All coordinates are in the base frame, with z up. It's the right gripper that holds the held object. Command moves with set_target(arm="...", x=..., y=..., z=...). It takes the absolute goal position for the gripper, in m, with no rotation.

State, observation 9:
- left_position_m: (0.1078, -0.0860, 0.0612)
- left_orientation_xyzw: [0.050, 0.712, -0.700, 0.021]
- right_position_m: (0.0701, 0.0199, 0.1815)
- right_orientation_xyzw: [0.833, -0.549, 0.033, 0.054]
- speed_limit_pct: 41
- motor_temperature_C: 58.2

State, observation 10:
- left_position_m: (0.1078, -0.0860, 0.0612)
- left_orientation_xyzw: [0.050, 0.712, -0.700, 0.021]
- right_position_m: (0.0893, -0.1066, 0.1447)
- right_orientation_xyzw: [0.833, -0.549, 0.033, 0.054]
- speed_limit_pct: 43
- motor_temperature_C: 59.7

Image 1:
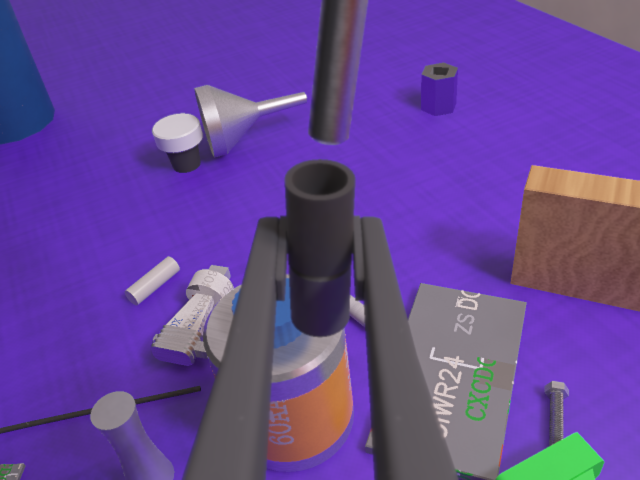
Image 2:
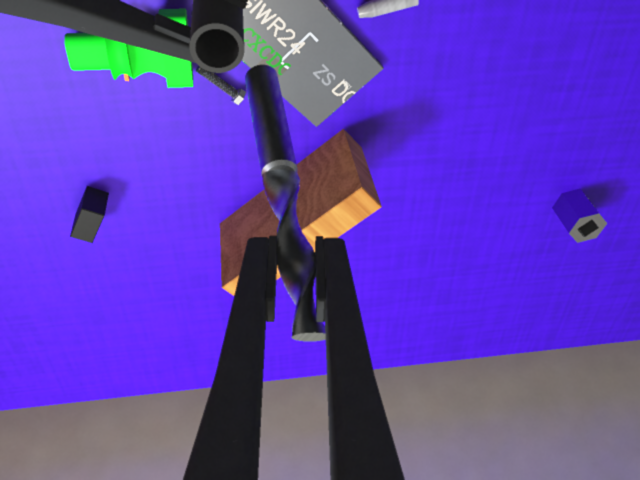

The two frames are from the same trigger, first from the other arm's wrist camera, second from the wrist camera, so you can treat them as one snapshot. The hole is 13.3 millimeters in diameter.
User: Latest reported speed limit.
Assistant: 43%

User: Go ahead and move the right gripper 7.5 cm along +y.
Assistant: set_target(arm="right", x=0.0893, y=-0.0316, z=0.1447)

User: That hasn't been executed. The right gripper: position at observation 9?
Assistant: (0.0701, 0.0199, 0.1815)

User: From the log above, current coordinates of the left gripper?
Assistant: (0.1078, -0.0860, 0.0612)
